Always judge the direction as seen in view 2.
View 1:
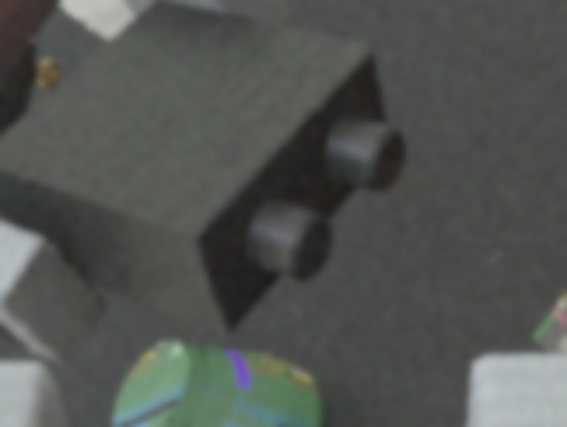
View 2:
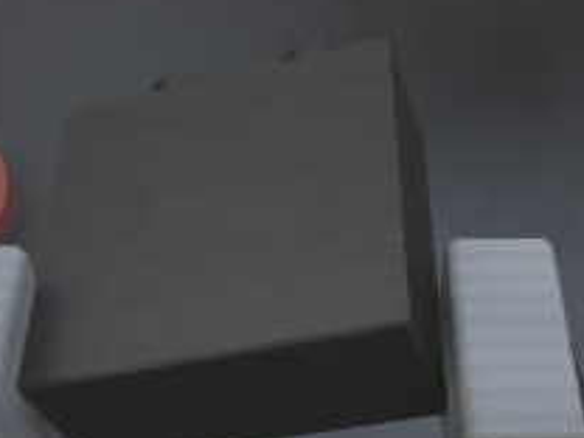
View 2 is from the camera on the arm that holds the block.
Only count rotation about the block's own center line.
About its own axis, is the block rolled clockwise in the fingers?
no
